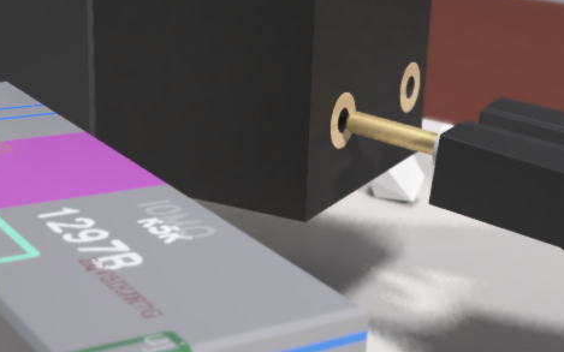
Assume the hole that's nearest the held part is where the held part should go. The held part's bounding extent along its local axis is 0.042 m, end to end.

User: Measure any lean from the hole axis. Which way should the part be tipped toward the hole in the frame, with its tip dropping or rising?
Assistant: dropping
